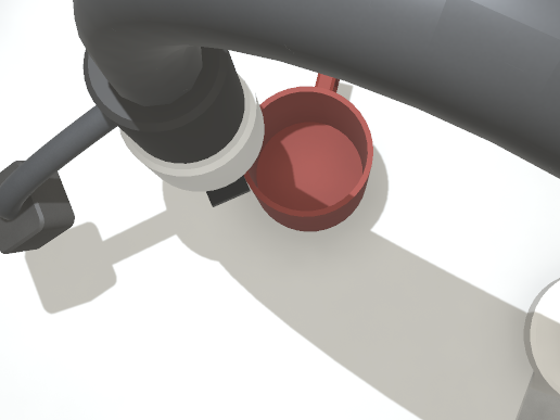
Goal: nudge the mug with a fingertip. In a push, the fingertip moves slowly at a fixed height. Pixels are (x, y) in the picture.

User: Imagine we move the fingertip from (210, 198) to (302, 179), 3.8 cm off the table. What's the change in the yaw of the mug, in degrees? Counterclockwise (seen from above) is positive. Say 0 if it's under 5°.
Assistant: 11
